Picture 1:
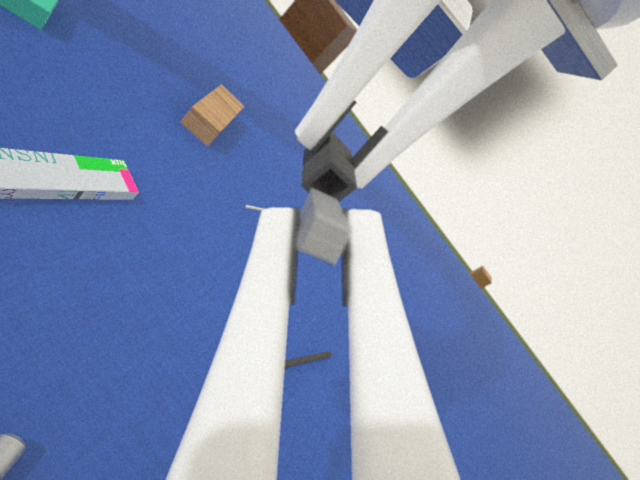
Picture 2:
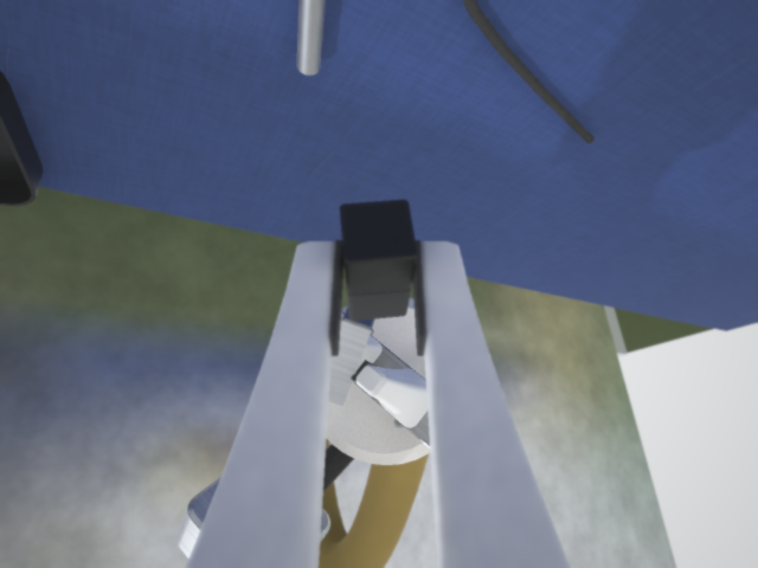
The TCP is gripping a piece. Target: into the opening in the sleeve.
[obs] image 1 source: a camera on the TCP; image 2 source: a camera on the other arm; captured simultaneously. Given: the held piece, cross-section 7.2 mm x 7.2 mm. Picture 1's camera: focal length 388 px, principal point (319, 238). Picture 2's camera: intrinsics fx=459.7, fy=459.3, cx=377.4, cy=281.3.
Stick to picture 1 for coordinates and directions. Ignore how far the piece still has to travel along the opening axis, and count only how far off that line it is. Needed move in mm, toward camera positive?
-1.5 mm

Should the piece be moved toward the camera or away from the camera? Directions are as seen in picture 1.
away from the camera

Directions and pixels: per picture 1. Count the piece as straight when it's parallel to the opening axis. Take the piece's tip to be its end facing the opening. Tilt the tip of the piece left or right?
Right

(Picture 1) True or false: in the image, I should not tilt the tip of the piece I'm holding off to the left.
True

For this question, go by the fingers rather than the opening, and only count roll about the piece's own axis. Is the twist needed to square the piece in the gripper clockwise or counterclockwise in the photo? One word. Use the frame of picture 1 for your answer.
counterclockwise

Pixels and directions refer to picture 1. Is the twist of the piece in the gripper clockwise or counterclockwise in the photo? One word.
clockwise

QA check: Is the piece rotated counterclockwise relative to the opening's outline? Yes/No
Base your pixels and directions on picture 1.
Yes

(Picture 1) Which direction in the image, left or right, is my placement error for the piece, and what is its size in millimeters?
Left, 3.1 mm

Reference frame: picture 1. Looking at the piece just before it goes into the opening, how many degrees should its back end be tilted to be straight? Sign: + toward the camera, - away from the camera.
-22°

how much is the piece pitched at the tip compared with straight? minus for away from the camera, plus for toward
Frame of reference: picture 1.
-22°
